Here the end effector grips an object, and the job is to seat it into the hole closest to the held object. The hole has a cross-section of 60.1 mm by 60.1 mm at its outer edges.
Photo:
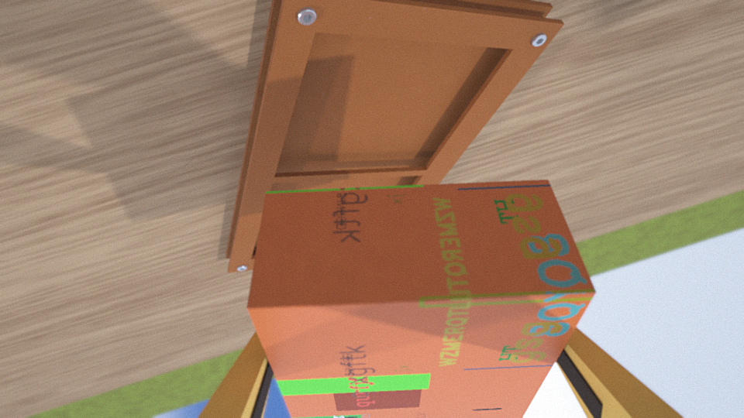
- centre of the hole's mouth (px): [384, 118]
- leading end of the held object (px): [403, 268]
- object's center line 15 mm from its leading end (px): [409, 321]
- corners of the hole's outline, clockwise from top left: [315, 32], [513, 49], [426, 170], [274, 177]
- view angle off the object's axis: 54.2°
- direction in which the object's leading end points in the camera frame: [-0.04, -0.73, 0.68]
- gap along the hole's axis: 51 mm
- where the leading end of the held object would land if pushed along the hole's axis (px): [351, 114]
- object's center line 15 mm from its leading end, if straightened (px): [423, 325]
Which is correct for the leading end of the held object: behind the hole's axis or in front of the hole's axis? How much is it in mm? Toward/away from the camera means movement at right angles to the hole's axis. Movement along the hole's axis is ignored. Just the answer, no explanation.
7 mm in front
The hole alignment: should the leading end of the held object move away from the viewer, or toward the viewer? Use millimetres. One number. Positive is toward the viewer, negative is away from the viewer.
-7
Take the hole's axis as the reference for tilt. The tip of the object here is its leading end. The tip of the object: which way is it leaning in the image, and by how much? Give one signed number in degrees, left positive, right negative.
-9.8°
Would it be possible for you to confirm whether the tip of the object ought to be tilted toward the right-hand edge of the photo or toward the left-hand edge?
It ought to be tilted toward the left-hand edge.
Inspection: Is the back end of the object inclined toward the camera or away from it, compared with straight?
The back end is inclined 18.5° toward the camera.
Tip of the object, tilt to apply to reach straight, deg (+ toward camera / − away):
18.5°
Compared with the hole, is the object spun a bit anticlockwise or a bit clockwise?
anticlockwise
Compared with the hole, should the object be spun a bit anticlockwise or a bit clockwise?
clockwise
